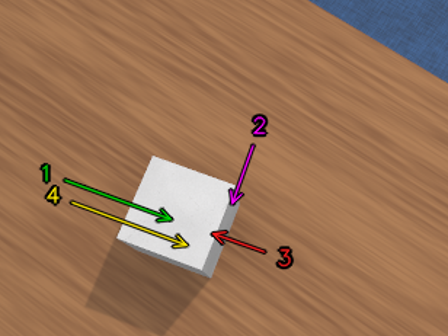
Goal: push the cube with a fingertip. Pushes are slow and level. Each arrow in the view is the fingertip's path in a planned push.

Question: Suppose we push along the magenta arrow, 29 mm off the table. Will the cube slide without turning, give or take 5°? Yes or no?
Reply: No
